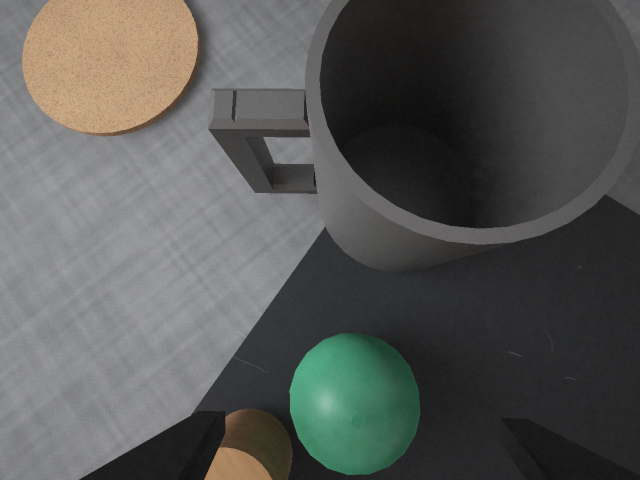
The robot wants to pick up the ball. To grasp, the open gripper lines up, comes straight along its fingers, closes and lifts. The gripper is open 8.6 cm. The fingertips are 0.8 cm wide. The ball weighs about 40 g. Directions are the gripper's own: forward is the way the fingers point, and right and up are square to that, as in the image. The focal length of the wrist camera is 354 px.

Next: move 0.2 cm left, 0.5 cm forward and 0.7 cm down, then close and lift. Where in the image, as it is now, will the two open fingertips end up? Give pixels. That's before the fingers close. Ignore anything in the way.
(226, 429) and (483, 436)

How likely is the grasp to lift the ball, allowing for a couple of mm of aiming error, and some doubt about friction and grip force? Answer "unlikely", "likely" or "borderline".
unlikely
